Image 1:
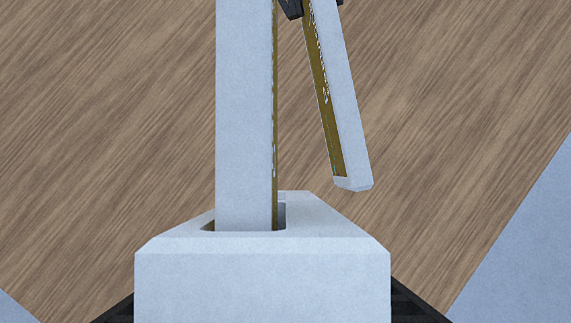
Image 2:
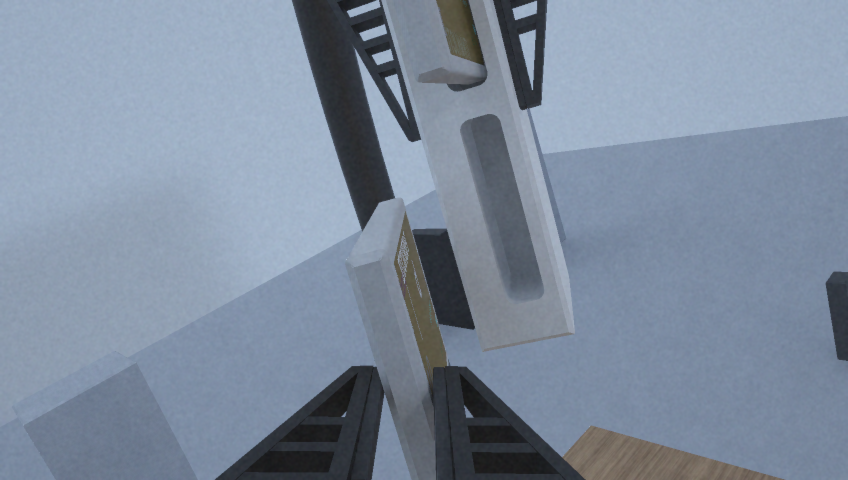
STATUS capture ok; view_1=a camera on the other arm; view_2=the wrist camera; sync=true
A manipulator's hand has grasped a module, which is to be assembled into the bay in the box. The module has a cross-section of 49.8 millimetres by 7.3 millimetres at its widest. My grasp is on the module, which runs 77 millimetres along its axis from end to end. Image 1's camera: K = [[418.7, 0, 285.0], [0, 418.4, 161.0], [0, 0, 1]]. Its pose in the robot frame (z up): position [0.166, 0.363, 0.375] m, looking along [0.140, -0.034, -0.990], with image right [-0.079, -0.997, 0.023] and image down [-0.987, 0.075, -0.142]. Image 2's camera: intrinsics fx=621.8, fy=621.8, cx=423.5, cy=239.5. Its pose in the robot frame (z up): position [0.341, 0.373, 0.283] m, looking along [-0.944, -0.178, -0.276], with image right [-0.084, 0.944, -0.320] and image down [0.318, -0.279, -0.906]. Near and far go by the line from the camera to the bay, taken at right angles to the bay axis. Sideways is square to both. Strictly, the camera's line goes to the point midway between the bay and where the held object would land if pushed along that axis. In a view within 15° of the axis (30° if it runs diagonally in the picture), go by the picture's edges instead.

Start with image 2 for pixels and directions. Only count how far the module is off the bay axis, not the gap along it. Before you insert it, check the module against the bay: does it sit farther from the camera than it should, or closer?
Farther
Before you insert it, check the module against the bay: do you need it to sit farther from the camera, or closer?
Closer
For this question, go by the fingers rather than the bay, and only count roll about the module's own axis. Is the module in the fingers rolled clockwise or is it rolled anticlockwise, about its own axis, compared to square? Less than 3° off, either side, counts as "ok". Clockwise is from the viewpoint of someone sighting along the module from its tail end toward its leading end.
anticlockwise
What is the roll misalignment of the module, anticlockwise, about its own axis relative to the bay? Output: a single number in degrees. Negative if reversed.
-1
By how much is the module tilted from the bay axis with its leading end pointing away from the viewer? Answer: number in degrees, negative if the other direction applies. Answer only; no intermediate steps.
8
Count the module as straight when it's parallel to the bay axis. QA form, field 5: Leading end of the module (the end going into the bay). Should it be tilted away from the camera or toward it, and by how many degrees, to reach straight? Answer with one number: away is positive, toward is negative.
-8°
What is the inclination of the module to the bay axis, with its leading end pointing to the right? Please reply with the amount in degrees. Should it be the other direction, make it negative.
-8
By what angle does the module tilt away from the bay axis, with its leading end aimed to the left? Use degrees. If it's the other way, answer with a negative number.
8
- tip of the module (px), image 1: (351, 187)
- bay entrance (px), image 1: (268, 195)
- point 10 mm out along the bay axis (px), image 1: (268, 165)
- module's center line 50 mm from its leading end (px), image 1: (324, 54)
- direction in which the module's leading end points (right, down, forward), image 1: [0.20, 0.98, -0.03]
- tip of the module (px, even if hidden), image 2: (413, 281)
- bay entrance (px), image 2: (502, 212)
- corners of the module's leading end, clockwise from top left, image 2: (382, 205), (399, 201), (443, 354), (427, 358)
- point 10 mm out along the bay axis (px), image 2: (500, 219)
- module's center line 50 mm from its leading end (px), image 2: (409, 340)
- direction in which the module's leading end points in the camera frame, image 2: [0.00, -0.18, 0.98]
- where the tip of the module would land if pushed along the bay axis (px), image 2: (415, 279)
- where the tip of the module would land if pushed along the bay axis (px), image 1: (351, 193)
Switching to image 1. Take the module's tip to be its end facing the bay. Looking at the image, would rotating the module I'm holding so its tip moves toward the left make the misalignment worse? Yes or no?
No
